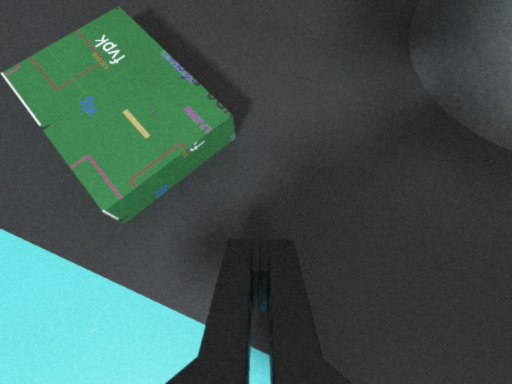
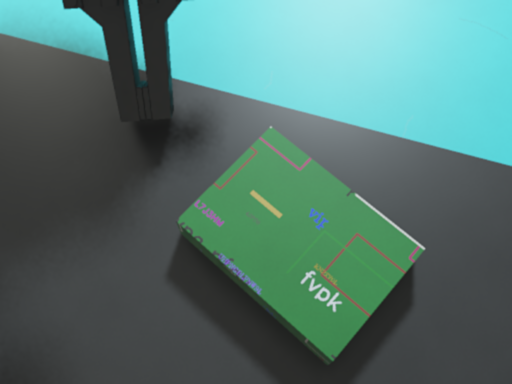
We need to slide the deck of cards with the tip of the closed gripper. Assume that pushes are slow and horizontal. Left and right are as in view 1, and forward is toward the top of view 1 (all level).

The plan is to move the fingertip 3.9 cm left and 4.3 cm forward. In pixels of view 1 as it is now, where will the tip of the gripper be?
(160, 150)

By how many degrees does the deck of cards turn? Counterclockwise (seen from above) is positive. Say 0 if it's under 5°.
0

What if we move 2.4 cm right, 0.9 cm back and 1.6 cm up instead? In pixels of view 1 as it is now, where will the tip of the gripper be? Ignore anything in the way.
(346, 283)
